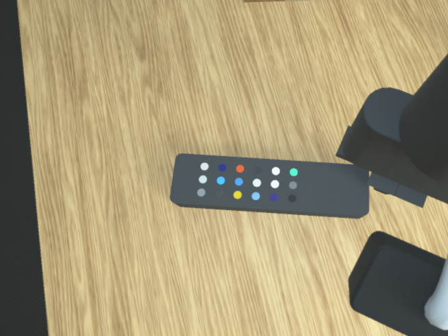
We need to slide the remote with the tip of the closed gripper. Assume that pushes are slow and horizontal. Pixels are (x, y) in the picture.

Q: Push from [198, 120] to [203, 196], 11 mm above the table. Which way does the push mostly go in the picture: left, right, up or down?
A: down

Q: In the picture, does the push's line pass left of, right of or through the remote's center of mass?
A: Left of it

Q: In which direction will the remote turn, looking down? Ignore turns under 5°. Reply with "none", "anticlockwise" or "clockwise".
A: anticlockwise
